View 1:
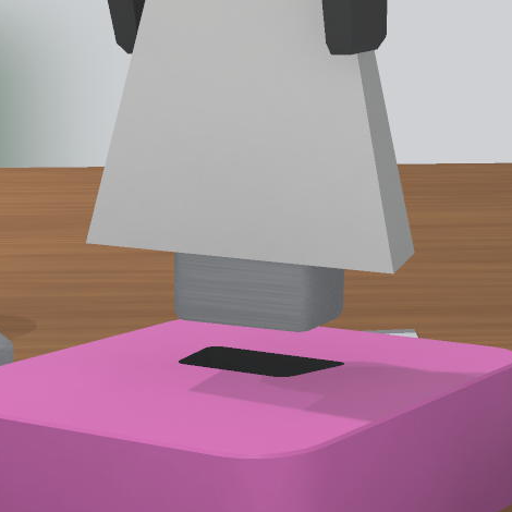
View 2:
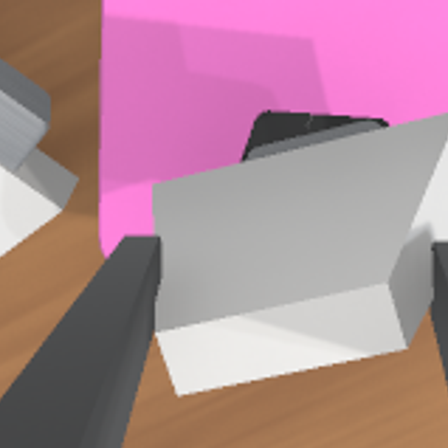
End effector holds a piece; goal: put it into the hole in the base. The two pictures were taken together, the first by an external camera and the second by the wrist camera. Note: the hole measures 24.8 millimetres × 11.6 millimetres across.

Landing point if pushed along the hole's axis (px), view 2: (321,150)
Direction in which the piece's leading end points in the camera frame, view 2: [0.11, -0.27, 0.95]

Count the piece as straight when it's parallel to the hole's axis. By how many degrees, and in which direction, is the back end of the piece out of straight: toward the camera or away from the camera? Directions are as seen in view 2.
2.3°, toward the camera
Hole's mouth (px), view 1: (254,361)

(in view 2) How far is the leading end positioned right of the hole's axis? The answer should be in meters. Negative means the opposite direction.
0.000
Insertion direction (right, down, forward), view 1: [0.00, 0.98, 0.19]

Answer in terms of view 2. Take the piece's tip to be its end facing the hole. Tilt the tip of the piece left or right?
Left

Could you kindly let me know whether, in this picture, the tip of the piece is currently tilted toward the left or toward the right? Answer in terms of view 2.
The tip is tilted toward the right.

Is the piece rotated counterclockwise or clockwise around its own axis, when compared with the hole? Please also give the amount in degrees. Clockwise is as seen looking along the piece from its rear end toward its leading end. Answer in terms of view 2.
20.4° counterclockwise

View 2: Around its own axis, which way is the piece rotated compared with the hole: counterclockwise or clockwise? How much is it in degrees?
20.4° counterclockwise
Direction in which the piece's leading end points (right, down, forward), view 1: [-0.07, 0.96, 0.26]
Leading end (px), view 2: (321,167)
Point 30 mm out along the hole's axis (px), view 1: (245,152)
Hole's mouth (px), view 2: (321,150)
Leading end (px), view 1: (252,316)
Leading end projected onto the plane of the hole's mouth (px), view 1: (253,361)
